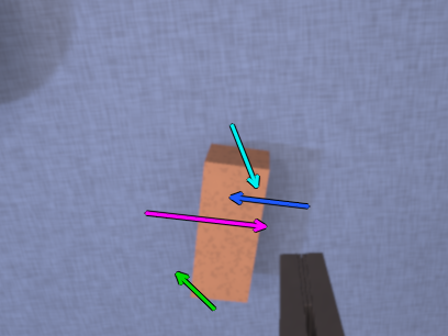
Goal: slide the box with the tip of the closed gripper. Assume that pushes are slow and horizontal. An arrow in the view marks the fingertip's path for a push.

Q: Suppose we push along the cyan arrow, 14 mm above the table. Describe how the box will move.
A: It slides, and turns clockwise by about 10° (seen from above).
